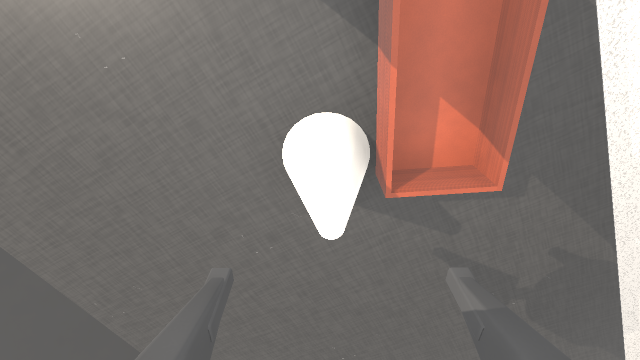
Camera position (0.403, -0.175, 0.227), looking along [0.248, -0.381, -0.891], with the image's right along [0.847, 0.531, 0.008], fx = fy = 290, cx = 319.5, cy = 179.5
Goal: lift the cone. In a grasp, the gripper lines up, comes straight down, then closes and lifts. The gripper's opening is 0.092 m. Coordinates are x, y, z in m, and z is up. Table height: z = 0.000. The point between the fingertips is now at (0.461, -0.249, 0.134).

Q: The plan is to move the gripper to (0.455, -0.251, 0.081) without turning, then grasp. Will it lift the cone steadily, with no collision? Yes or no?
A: Yes

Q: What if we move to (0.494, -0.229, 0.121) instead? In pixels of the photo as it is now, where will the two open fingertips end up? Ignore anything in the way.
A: (323, 254) and (515, 254)

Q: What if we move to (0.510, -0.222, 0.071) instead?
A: (349, 203) and (493, 203)
